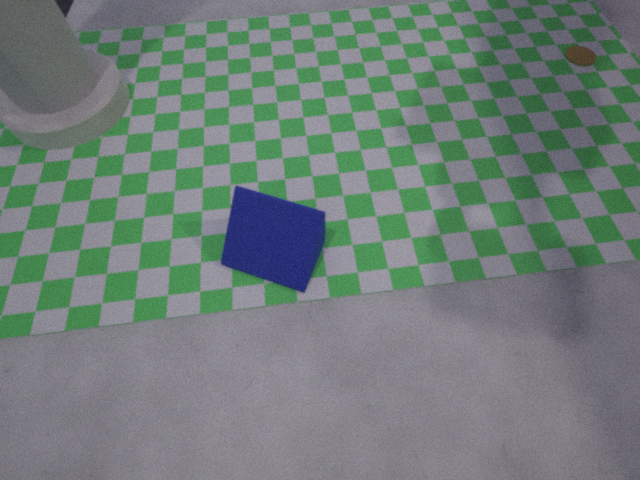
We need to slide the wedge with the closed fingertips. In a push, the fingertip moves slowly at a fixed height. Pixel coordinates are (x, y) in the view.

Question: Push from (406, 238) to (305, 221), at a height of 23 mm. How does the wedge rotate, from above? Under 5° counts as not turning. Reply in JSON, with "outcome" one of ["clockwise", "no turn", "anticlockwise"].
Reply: {"outcome": "anticlockwise"}
